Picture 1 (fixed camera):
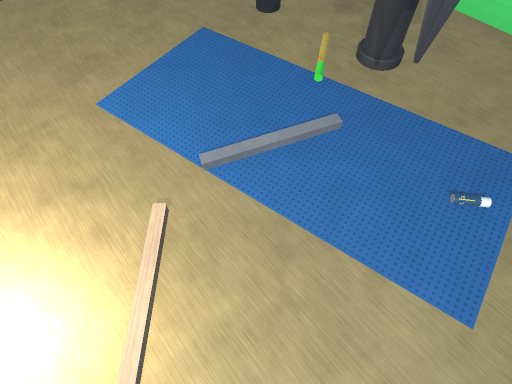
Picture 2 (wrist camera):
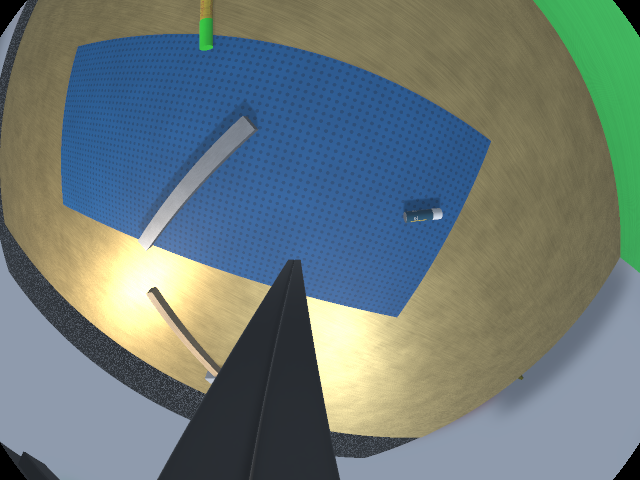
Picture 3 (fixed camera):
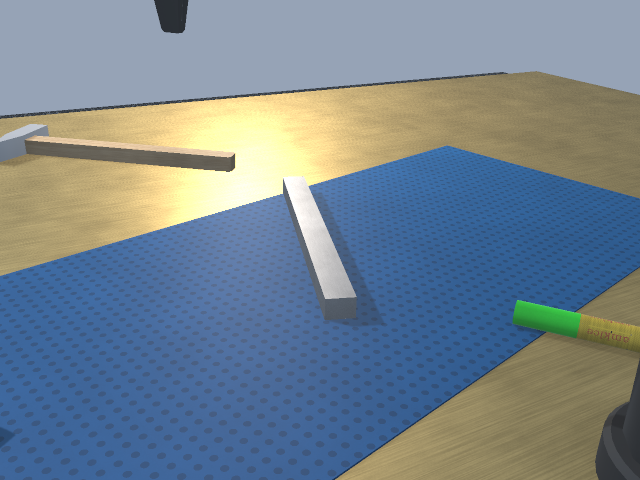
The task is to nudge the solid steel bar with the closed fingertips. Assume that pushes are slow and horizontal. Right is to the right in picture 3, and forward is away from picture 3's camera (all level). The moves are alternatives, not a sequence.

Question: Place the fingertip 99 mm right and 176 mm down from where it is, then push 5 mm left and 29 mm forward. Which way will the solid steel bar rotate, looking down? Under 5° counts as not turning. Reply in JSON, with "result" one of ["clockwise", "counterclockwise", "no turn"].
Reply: {"result": "no turn"}

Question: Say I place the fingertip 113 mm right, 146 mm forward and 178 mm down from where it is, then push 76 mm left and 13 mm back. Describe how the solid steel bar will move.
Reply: It slides, and turns clockwise by about 25° (seen from above).

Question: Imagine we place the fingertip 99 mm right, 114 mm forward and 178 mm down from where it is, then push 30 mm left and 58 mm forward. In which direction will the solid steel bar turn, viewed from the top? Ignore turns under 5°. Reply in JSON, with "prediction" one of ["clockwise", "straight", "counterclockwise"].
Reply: {"prediction": "straight"}

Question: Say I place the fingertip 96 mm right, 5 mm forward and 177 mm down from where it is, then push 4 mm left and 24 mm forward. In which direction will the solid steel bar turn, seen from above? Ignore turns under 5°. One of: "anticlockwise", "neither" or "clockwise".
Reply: neither
